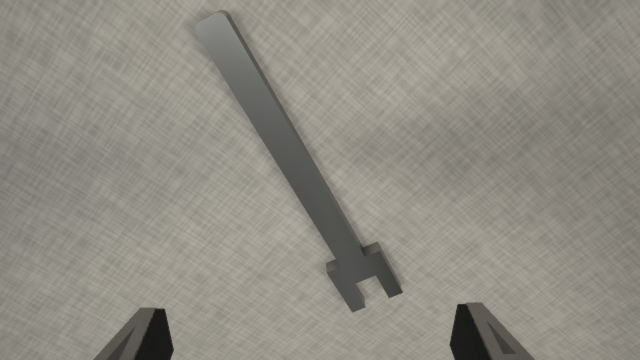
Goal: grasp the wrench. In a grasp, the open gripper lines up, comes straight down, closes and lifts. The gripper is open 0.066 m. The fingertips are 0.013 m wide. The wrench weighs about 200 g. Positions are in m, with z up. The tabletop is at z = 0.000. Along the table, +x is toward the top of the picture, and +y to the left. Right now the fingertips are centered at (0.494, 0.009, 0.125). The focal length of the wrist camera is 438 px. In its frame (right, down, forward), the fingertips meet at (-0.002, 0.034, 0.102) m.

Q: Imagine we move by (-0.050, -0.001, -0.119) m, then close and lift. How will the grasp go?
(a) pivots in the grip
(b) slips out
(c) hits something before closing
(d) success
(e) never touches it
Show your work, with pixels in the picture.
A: Open fingertips: (249, 224) and (375, 223)
Their height above the table: 0.005 m
Way in: clear.
The fingers overlap it by 0.003 m from their tips.
Width at the pads: 0.020 m
Once gripped, the pads press on it head-on.
Weight: about 200 g
Center of mass: (314, 193), 0.020 m horizontally from the middle of where it's gripped
The pads can hold that.
Answer: d

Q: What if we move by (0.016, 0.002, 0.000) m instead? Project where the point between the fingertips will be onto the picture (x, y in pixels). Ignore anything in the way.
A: (304, 270)

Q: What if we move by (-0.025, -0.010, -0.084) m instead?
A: (333, 218)

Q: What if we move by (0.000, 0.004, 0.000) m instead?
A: (293, 326)
